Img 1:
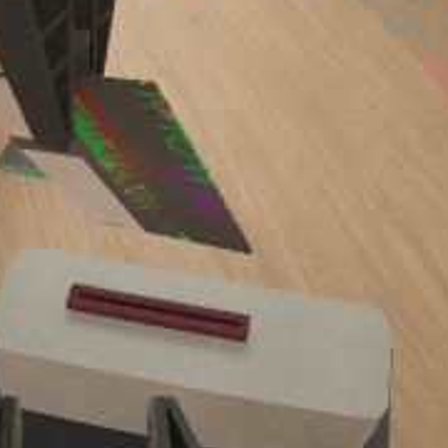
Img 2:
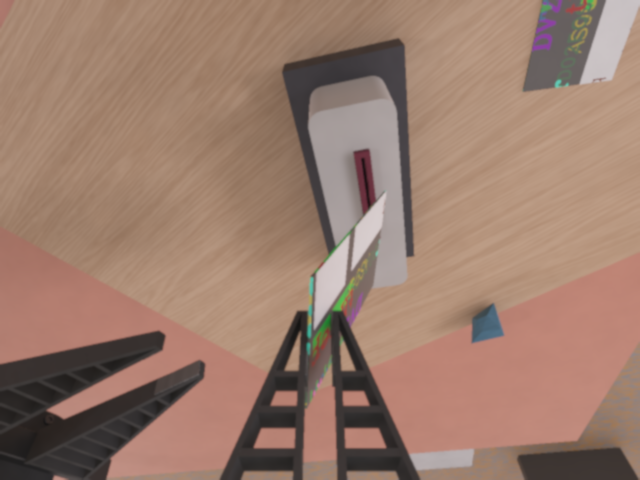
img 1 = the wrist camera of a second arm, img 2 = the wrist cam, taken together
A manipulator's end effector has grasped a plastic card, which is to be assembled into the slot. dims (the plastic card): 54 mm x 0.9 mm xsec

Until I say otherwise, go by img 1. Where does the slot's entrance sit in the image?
[158, 308]
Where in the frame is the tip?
[169, 236]
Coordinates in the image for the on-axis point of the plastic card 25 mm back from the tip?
[140, 199]
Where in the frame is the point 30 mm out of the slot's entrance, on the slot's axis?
[162, 250]
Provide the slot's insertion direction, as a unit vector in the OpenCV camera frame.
[0.03, 0.65, 0.76]
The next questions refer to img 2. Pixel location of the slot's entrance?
[368, 200]
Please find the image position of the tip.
[378, 240]
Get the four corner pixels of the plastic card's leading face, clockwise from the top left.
[384, 193], [386, 193], [373, 282], [372, 282]
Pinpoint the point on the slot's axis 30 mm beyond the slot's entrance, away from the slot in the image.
[374, 232]
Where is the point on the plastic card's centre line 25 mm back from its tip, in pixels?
[364, 262]
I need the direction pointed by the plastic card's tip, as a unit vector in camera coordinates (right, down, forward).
[0.40, -0.40, 0.83]
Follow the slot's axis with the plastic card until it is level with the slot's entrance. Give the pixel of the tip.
[371, 202]
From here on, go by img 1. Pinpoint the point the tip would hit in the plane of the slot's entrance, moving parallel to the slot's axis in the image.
[163, 306]
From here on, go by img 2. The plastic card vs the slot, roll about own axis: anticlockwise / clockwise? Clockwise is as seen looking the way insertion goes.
Clockwise
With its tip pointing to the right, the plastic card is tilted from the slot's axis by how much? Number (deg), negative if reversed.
19
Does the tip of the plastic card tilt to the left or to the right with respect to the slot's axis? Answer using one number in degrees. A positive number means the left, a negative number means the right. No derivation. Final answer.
-19
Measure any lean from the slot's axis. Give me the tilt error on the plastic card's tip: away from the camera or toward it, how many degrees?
Away from the camera, 20°
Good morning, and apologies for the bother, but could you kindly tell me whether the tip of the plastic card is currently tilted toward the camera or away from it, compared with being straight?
Away
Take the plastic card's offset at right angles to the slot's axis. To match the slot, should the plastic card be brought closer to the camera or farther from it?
Closer
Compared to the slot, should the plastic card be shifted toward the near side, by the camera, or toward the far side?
Toward the near side, 2 mm.
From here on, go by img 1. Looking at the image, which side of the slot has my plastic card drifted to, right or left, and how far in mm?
Right, 2 mm
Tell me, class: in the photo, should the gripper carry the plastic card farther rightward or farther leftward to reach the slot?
It should carry it farther leftward.
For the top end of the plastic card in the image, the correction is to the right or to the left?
right
